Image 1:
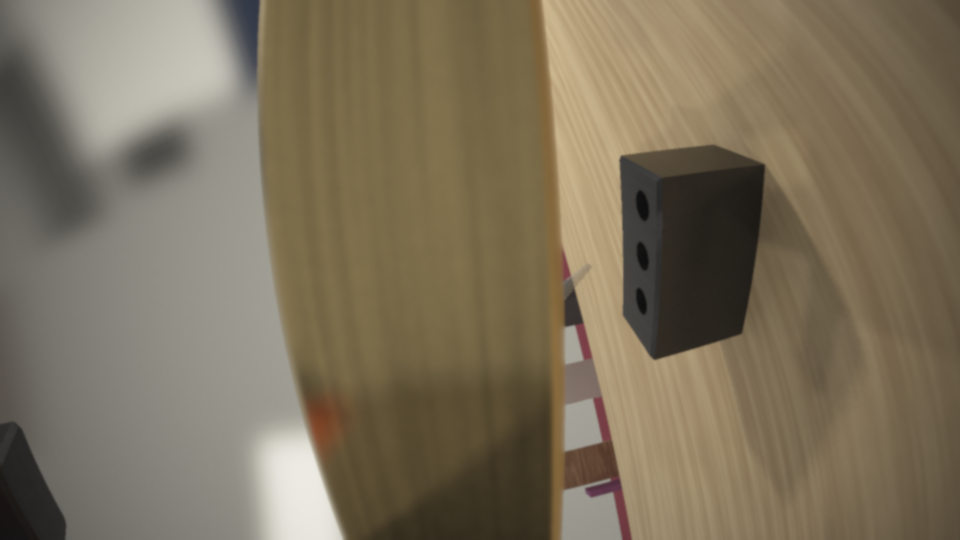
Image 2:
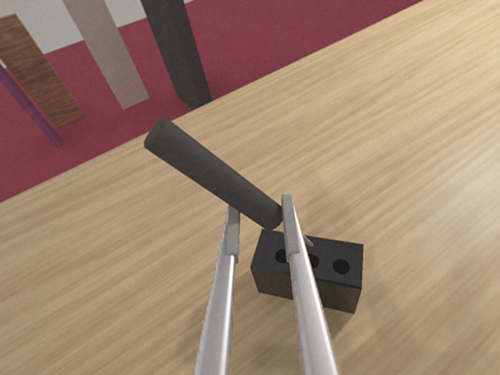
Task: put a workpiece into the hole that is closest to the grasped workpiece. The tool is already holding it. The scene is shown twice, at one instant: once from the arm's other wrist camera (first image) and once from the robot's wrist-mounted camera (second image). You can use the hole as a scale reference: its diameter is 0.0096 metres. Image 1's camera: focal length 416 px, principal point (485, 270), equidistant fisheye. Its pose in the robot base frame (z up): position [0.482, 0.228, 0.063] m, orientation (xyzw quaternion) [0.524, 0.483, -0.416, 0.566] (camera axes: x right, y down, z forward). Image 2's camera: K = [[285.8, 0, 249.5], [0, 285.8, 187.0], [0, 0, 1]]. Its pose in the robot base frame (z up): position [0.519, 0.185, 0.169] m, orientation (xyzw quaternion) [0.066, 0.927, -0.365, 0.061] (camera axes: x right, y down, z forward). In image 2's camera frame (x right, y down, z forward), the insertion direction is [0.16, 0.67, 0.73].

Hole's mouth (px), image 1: (642, 256)
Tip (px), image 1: (589, 265)
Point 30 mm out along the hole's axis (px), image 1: (552, 274)
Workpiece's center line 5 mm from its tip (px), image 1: (578, 276)
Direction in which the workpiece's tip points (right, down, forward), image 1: [0.72, -0.69, -0.12]
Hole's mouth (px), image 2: (310, 261)
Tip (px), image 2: (312, 245)
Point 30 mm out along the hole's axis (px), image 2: (310, 233)
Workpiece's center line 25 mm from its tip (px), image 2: (283, 225)
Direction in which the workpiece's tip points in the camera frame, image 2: [0.68, 0.51, 0.52]
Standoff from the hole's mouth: 18.1 mm
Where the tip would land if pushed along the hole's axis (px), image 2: (312, 261)
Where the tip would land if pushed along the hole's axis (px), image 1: (642, 254)
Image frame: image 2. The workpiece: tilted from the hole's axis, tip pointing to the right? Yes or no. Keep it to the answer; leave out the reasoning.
Yes
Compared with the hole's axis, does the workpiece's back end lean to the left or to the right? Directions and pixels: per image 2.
Left
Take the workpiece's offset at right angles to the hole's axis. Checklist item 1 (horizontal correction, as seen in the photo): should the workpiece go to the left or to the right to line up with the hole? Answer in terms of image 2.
Left
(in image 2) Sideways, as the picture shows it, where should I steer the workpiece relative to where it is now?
Further left
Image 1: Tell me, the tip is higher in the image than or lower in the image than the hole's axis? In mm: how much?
0.6 mm higher
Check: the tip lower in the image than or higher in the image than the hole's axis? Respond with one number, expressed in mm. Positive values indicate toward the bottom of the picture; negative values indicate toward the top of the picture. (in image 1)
-0.6
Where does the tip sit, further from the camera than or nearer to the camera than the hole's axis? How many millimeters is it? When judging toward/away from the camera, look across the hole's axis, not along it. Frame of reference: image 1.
0.4 mm nearer
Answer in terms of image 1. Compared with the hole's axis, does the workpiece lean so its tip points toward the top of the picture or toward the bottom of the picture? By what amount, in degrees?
32 deg up
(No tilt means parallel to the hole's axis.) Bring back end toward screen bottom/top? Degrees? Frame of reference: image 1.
Toward screen top, 32°
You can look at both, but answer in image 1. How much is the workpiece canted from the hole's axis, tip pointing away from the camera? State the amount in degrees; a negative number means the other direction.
-10
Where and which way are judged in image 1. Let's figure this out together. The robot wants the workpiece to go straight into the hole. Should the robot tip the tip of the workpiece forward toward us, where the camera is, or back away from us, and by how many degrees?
Back away from us, 10 degrees.
